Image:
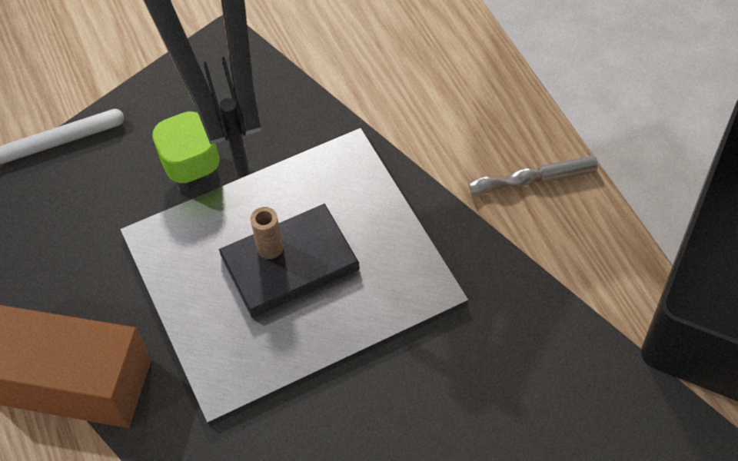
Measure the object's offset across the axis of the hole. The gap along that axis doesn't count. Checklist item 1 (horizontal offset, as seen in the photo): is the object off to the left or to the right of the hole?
Left
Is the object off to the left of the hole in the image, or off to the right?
It's off to the left.
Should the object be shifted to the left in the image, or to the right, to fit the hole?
It should be shifted to the right.
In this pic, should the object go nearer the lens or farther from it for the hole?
Farther
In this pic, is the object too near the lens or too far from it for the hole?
Too near
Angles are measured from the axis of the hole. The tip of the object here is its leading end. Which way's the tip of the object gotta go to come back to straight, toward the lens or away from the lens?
Toward
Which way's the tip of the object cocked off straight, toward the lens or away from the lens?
Away
